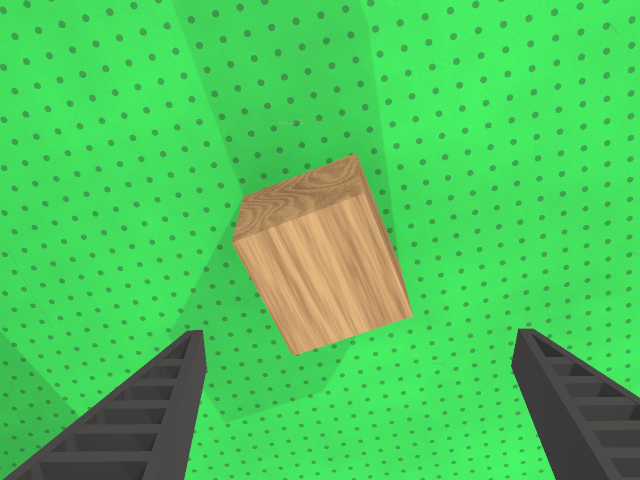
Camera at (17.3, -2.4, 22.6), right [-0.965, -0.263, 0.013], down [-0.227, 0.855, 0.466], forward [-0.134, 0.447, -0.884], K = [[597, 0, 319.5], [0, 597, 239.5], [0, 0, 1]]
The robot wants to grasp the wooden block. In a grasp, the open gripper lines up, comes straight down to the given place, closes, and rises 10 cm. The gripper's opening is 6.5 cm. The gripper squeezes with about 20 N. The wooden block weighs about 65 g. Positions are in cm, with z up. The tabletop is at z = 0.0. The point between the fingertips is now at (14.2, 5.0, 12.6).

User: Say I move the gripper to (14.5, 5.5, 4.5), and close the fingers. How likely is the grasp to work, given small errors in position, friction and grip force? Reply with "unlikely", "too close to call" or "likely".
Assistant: unlikely

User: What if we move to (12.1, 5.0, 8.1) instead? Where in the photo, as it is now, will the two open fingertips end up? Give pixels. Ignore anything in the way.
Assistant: (305, 264) and (536, 263)

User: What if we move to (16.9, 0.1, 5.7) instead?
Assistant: (178, 29) and (420, 29)

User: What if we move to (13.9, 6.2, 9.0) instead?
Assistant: (231, 304) and (469, 303)

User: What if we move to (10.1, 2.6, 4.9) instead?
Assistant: (388, 164) and (594, 163)

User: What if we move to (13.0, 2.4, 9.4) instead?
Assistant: (297, 195) and (566, 194)
